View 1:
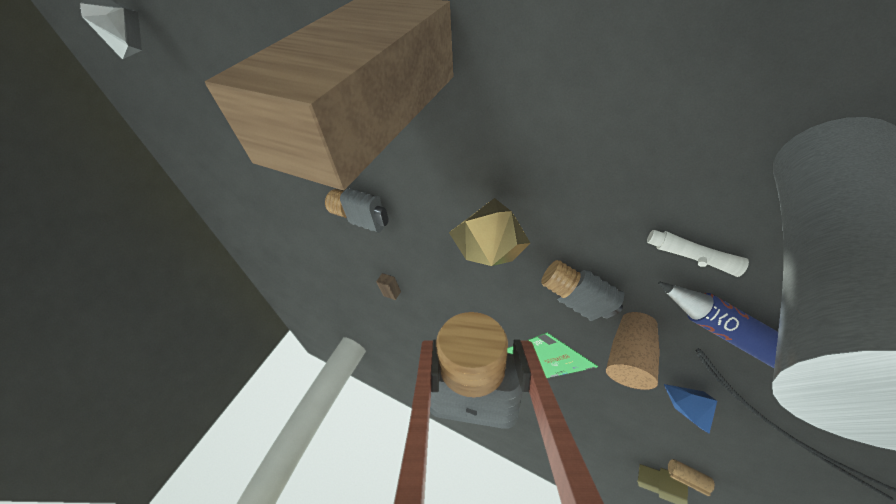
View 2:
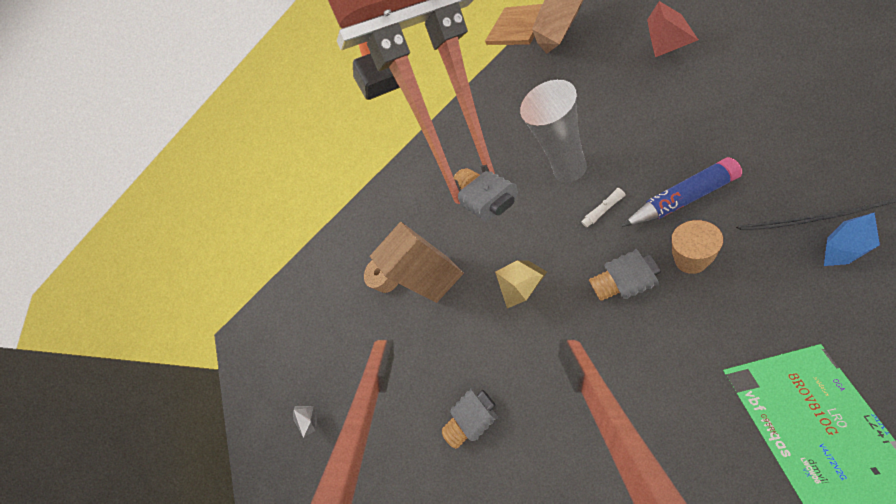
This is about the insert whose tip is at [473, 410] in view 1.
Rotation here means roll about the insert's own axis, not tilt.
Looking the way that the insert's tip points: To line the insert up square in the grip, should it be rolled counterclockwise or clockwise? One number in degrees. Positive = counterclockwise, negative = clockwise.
+10

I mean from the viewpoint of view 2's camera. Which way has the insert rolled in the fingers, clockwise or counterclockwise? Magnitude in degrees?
Counterclockwise, 10°

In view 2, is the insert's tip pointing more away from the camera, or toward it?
Toward
